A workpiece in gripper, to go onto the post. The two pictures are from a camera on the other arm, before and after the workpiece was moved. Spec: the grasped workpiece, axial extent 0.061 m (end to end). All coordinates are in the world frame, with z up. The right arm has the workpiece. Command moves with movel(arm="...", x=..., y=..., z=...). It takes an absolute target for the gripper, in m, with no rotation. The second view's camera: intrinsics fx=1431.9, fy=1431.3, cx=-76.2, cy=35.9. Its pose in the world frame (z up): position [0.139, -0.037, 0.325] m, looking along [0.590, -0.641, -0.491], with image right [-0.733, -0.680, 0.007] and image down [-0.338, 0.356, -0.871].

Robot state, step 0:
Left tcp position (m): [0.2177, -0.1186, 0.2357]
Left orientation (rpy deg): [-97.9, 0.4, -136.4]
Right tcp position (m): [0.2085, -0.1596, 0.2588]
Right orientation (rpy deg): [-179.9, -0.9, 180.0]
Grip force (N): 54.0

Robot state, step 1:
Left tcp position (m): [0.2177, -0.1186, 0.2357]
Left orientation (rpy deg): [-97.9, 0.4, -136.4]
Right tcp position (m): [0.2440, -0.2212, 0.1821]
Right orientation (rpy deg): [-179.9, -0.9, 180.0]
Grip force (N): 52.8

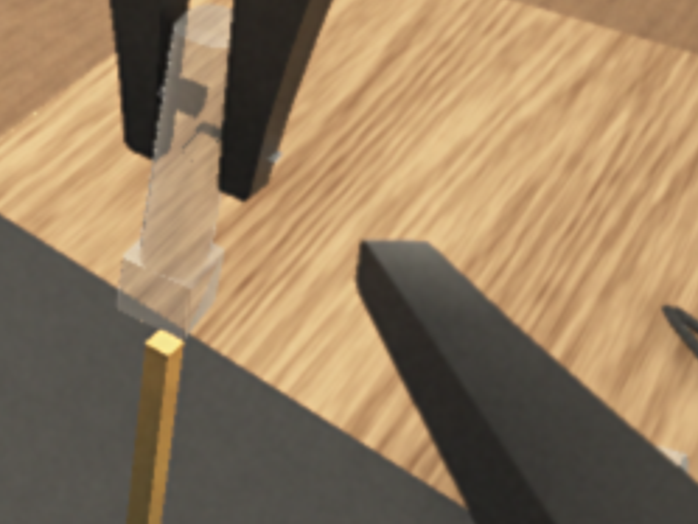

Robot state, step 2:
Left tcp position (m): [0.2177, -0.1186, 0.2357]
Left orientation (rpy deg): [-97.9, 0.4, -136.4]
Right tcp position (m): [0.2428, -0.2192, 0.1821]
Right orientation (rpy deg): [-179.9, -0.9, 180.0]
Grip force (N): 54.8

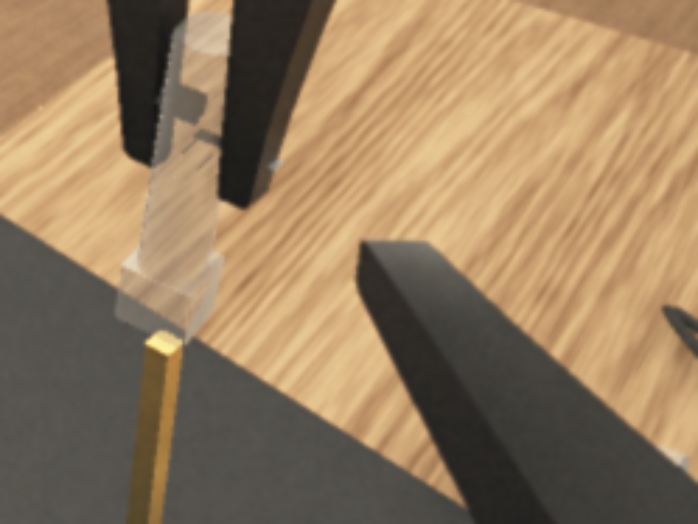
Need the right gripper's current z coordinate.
0.1821 m

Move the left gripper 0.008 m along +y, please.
movel(arm="left", x=0.2177, y=-0.1106, z=0.2357)
